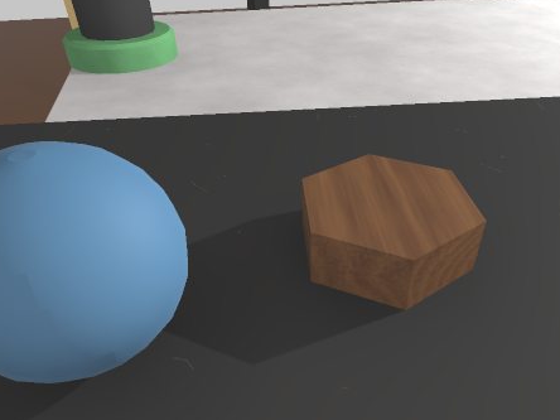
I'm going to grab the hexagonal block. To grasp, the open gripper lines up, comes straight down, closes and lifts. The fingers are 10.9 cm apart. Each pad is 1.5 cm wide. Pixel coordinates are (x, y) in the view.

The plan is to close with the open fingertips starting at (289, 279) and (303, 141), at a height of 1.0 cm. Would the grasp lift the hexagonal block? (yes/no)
no
